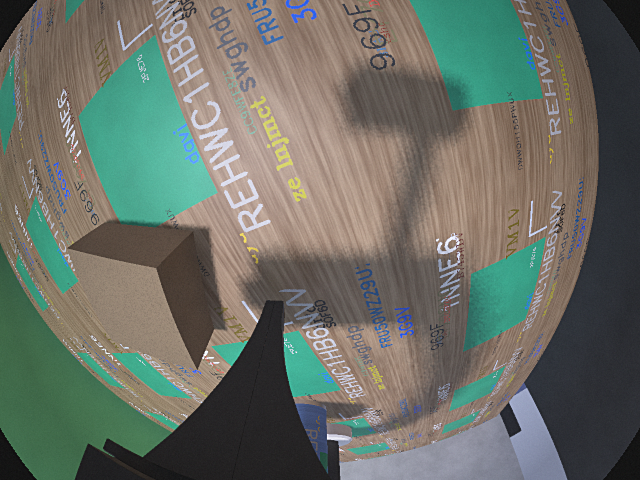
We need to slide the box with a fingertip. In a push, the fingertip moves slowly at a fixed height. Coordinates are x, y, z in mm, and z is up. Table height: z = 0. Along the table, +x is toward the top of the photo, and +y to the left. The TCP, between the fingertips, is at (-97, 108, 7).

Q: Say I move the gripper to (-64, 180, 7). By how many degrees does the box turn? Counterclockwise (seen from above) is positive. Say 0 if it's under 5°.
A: 25
